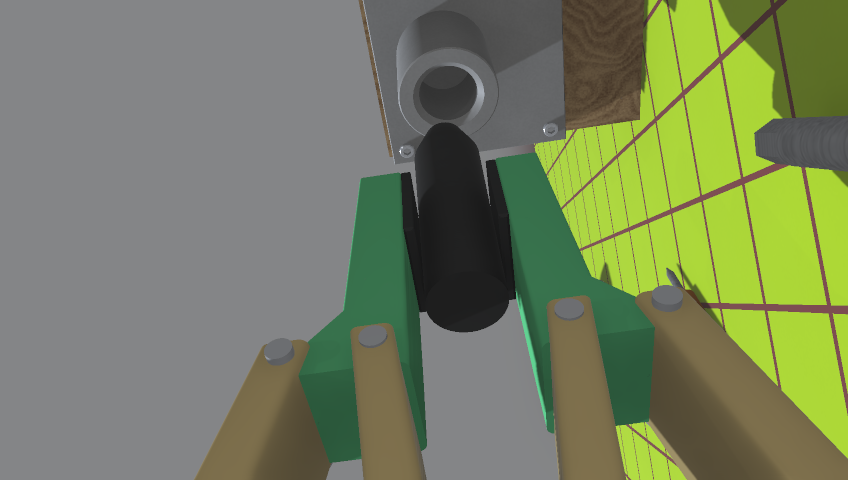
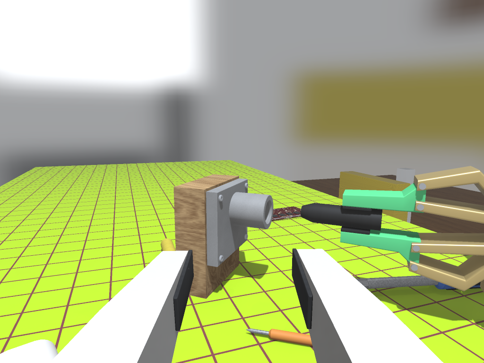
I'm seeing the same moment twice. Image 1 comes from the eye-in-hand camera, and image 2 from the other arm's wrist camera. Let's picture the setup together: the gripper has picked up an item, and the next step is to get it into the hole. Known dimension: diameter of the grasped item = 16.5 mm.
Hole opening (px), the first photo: (448, 96)
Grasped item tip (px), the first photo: (444, 139)
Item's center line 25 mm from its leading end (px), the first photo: (451, 193)
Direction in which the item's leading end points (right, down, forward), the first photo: [-0.05, -0.62, 0.78]
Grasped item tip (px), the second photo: (302, 211)
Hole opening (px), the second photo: (268, 212)
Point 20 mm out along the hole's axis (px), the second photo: (291, 214)
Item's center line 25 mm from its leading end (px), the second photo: (332, 214)
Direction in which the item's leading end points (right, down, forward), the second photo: [-0.91, -0.07, 0.40]
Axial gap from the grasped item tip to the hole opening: 28.9 mm
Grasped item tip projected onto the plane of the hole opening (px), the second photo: (269, 208)
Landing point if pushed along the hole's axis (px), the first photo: (437, 91)

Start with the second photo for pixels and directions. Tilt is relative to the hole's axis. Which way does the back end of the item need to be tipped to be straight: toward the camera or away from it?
The back end needs to be tipped away from the camera.

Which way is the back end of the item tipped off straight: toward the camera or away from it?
The back end is tipped toward the camera.

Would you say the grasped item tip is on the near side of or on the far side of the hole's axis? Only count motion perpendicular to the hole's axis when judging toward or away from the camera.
Far side

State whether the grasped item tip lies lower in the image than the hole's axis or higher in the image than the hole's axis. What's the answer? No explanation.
Higher

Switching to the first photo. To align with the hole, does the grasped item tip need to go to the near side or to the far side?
Far side

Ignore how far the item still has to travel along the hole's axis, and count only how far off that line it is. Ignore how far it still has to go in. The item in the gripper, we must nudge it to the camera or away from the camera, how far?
Away from the camera, 2.0 mm.
